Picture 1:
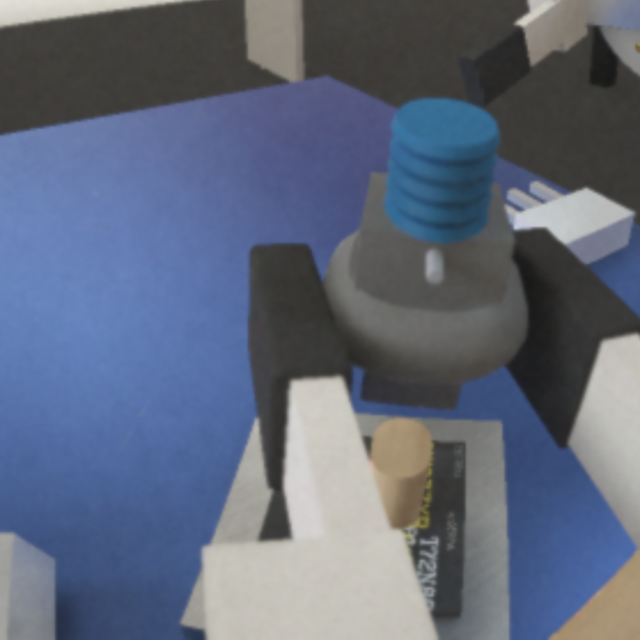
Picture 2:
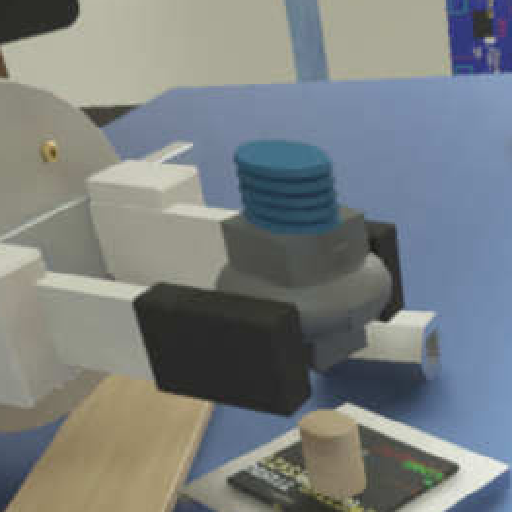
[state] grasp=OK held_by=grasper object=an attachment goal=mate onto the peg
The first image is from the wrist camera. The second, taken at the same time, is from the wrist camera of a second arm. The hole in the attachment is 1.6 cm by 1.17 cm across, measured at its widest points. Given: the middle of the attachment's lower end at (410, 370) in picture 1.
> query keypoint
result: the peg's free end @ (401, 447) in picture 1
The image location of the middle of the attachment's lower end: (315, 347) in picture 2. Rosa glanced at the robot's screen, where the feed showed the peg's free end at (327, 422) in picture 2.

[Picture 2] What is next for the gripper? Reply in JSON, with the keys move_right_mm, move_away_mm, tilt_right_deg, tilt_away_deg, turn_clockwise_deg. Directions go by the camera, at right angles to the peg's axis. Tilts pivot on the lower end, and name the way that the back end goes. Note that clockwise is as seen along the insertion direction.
{"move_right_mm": -0.2, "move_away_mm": 0.1, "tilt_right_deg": 0, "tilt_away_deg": 5, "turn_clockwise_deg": 0}

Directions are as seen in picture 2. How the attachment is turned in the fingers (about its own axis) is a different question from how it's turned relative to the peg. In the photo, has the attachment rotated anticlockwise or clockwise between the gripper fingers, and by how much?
It has rotated 19° clockwise between the fingers.

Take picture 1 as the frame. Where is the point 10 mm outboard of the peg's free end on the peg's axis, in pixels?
(406, 410)

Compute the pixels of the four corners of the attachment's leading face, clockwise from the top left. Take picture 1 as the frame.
(370, 332), (454, 340), (456, 412), (359, 402)

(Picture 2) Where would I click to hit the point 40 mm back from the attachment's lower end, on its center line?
(284, 174)

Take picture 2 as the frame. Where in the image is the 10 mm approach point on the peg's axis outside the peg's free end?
(320, 385)

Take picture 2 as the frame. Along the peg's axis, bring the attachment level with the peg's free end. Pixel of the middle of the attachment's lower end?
(327, 422)

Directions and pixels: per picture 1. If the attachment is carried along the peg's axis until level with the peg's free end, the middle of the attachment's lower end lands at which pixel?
(401, 446)

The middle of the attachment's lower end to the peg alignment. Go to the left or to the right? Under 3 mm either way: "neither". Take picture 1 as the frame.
neither
